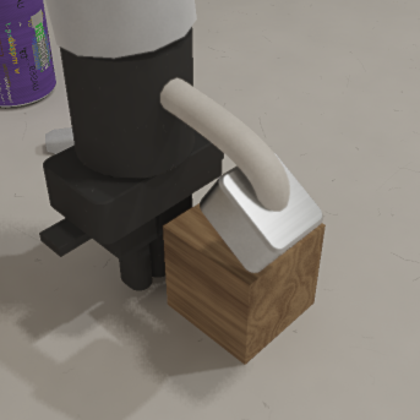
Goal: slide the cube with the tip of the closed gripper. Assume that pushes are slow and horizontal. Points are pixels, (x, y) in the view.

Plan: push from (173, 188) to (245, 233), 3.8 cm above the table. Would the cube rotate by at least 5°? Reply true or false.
true
